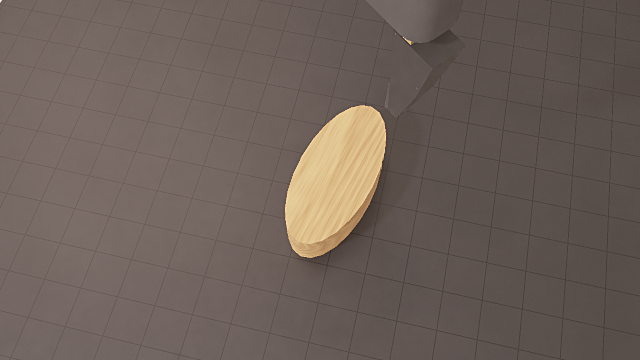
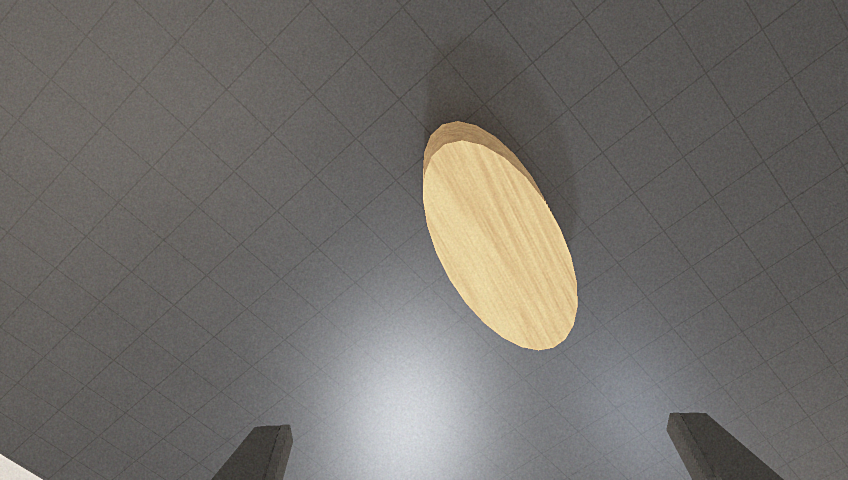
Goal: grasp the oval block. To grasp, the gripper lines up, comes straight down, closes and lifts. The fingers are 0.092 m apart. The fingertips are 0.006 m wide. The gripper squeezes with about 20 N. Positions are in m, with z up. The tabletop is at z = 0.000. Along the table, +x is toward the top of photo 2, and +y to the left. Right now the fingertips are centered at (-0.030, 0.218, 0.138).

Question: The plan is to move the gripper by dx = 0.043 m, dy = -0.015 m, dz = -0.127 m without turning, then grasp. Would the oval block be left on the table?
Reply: Yes.

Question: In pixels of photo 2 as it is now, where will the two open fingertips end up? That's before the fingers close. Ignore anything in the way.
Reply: (379, 127) and (602, 118)
